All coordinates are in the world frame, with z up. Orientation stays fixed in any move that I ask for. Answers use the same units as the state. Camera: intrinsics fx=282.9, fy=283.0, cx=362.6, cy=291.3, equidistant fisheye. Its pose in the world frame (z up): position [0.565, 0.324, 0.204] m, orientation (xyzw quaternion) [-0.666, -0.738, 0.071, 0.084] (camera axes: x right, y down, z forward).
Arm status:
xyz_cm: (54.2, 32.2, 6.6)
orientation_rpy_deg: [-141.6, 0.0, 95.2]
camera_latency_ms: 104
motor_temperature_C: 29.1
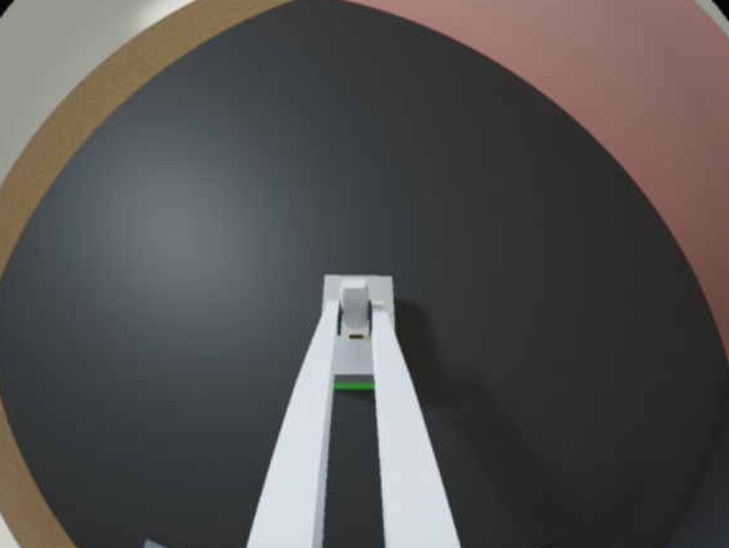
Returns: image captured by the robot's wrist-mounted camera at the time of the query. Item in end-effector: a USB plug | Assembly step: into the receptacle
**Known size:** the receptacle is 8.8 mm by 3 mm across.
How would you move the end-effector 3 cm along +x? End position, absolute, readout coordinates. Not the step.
(57.2, 32.2, 6.6)

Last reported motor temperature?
29.1 C

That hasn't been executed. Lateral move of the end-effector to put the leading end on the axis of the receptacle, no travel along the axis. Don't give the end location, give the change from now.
(0.2, 0.0, 0.0)
